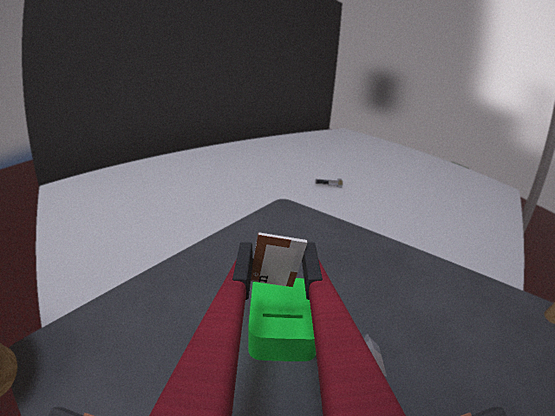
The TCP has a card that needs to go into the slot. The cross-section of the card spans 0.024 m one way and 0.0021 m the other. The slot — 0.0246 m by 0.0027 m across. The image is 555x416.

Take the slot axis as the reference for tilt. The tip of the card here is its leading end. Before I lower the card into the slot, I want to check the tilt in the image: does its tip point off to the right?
No
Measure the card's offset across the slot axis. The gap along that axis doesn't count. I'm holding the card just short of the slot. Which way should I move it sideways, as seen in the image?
Right.
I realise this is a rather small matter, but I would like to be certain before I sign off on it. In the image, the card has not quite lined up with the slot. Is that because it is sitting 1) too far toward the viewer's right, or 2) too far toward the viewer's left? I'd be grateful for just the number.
2
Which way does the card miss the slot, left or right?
left
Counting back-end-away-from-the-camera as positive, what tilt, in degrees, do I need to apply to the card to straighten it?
2 degrees
